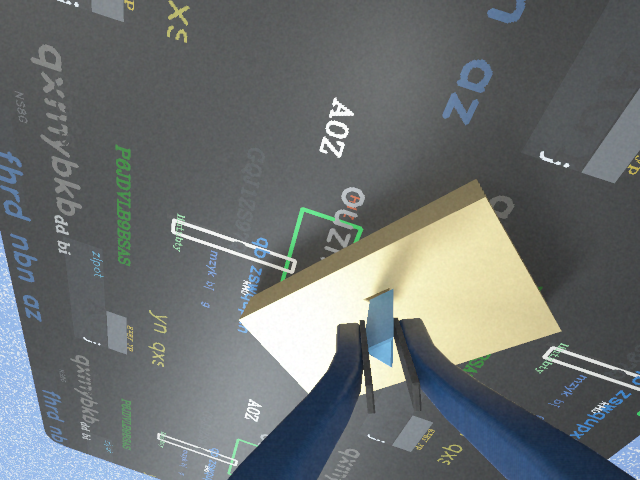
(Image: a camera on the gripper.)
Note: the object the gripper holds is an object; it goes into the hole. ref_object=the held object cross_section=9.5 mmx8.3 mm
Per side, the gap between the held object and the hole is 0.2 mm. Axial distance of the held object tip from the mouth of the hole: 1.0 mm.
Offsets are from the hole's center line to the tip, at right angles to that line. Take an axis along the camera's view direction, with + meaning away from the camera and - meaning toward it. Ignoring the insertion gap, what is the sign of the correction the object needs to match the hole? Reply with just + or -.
+
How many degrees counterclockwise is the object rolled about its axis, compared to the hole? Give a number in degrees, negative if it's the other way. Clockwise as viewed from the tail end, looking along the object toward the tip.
-2
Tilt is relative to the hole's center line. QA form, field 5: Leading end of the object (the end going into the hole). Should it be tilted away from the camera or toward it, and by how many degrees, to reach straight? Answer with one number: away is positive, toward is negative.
-14°
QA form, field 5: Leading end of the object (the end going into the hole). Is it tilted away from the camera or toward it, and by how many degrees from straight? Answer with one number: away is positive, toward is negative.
14°
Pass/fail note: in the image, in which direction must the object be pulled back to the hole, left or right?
Left
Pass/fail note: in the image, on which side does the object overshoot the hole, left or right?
Right
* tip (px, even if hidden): (385, 300)
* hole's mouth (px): (381, 300)
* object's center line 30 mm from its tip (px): (383, 344)
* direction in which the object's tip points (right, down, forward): [0.19, -0.26, 0.95]
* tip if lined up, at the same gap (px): (381, 301)
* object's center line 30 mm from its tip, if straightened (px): (382, 365)
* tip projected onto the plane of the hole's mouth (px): (385, 298)
